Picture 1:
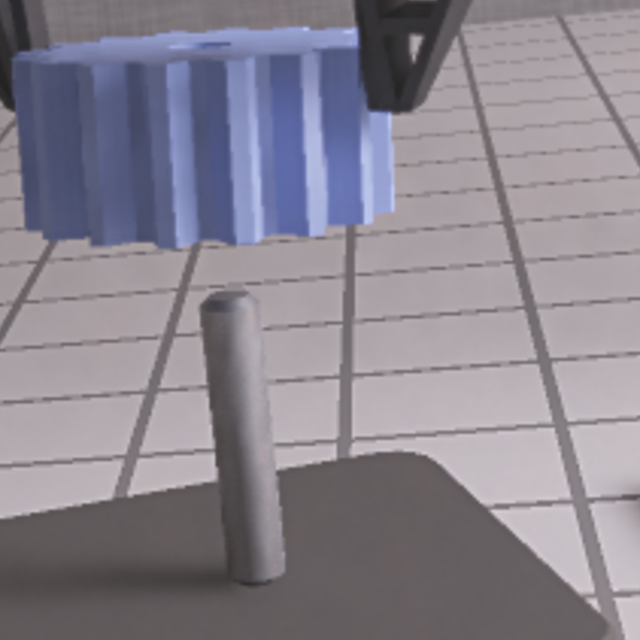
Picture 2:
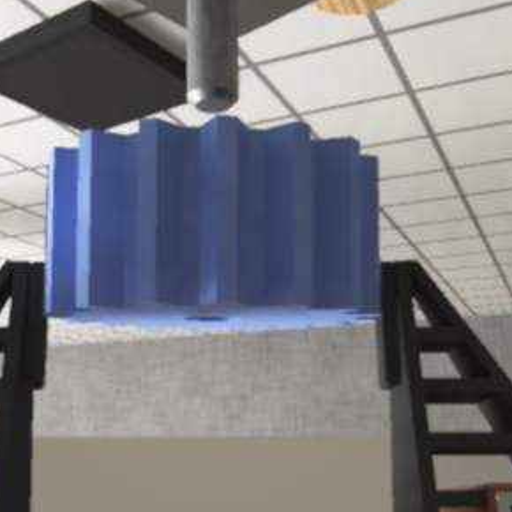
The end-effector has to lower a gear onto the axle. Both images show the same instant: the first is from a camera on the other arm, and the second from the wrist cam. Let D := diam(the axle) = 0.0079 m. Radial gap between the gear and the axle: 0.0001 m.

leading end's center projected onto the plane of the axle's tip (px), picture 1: (218, 300)
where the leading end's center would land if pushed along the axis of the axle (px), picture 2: (212, 98)
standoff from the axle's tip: 11.3 mm
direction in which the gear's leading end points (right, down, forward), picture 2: [0.00, -1.00, 0.08]
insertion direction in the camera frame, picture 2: [0.00, -0.99, 0.16]
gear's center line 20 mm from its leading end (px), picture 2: (211, 310)
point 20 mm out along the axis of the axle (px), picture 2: (213, 235)
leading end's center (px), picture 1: (209, 214)
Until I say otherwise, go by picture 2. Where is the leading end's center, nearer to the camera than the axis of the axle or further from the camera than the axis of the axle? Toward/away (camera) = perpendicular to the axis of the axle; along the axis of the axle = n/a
nearer
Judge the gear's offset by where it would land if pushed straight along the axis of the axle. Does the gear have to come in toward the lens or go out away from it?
out
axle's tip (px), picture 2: (212, 106)
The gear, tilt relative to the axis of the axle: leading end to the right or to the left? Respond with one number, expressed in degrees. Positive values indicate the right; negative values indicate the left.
0
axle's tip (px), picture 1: (228, 295)
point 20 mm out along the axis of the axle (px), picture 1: (212, 142)
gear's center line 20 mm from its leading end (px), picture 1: (200, 55)
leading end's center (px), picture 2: (212, 172)
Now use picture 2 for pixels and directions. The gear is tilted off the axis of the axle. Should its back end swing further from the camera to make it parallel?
no
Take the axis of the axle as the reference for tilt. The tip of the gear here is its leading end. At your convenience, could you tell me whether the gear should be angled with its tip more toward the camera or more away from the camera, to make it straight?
Away
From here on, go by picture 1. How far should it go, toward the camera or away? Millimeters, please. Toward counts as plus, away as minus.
-2.3 mm
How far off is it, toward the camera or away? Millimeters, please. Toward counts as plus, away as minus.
+2.3 mm
